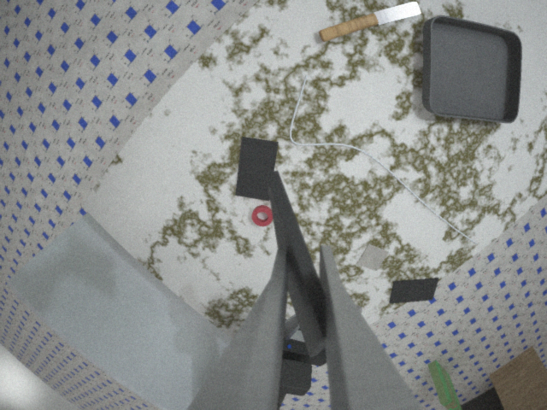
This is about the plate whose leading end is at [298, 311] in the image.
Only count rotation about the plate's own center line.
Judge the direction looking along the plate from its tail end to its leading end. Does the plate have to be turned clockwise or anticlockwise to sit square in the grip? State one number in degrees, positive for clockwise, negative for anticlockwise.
18

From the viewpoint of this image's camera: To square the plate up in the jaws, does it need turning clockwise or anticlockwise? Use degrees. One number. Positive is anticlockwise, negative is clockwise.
-18

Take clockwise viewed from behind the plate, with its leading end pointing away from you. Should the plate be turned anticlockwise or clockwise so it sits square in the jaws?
clockwise

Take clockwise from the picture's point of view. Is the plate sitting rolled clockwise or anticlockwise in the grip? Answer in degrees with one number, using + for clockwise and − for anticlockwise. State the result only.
-18
